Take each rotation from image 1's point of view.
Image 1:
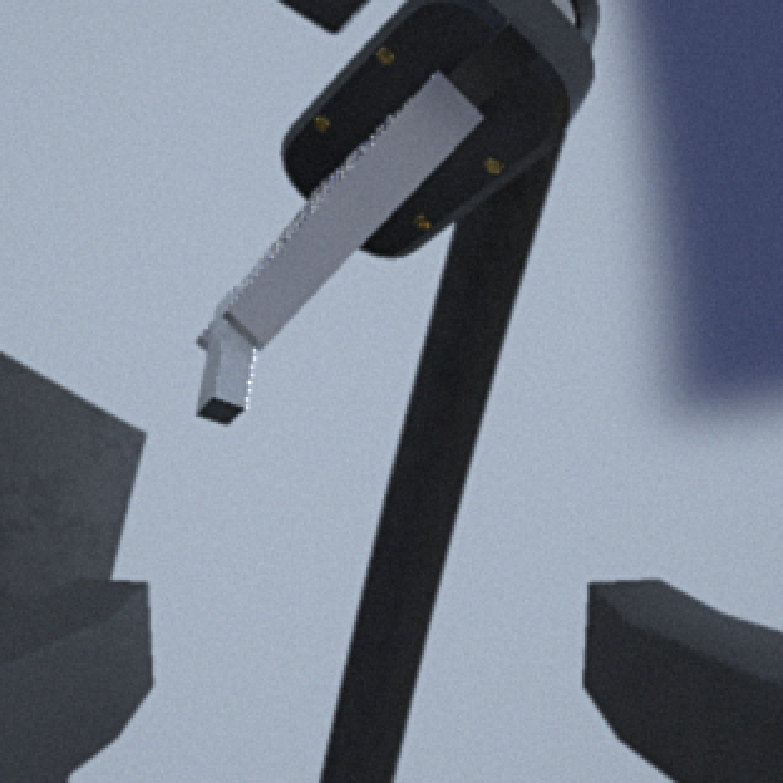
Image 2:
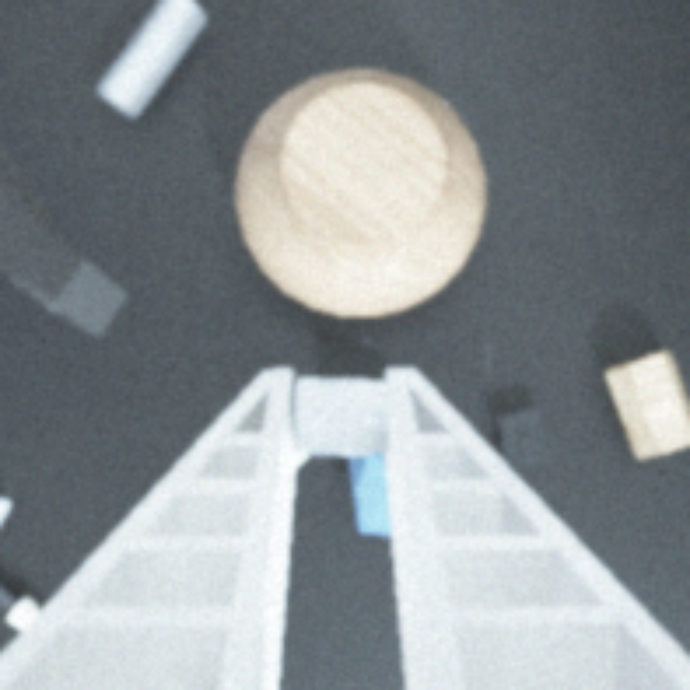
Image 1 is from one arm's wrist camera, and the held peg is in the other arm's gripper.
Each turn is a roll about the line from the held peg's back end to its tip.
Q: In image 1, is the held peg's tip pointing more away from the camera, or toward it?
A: toward
